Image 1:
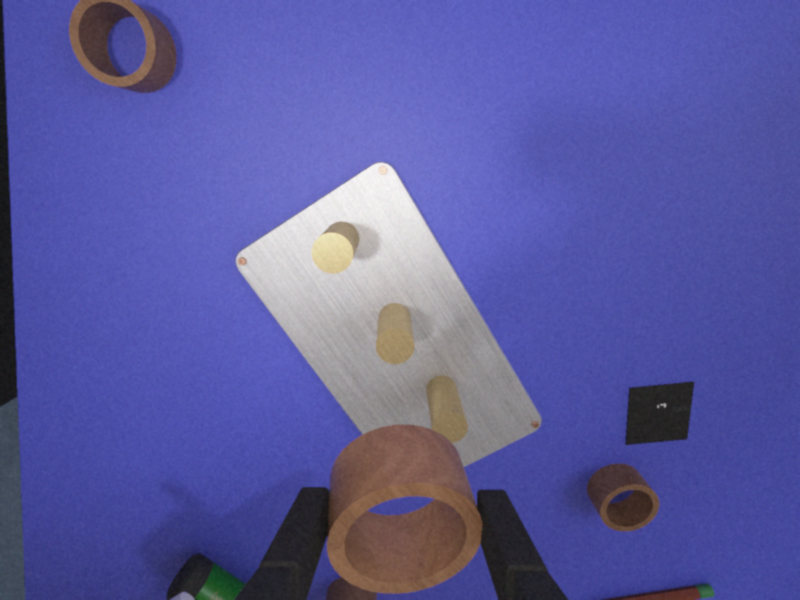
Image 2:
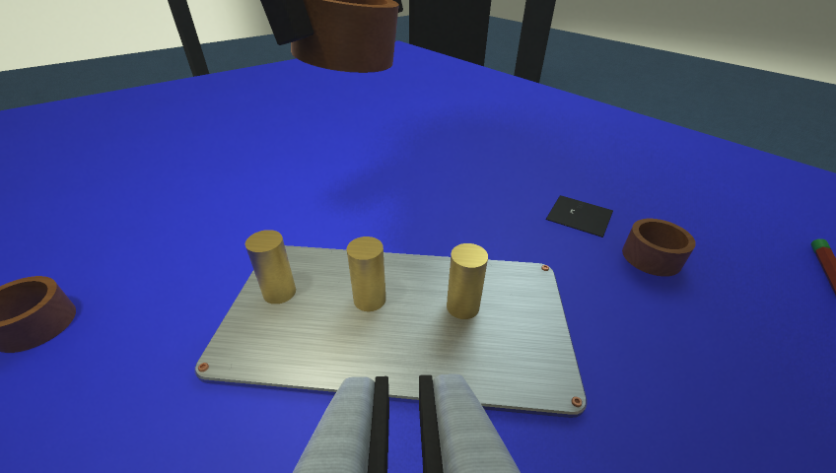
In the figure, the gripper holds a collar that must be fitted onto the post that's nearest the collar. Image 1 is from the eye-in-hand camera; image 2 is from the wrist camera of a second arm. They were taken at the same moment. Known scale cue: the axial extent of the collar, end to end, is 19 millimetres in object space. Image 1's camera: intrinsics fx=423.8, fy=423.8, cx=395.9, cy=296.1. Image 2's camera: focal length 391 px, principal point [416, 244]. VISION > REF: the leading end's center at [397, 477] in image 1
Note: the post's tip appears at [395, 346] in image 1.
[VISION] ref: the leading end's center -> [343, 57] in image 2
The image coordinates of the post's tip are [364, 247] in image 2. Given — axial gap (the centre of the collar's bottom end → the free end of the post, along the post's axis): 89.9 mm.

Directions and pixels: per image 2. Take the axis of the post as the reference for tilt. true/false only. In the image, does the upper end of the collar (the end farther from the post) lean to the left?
false
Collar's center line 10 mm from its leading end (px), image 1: [401, 508]
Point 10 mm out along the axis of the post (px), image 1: [395, 355]
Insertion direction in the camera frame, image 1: [-0.01, -0.30, 0.95]
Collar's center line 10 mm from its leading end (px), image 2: [344, 27]
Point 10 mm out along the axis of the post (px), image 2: [363, 232]
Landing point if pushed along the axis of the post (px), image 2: [362, 246]
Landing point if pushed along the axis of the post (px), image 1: [394, 343]
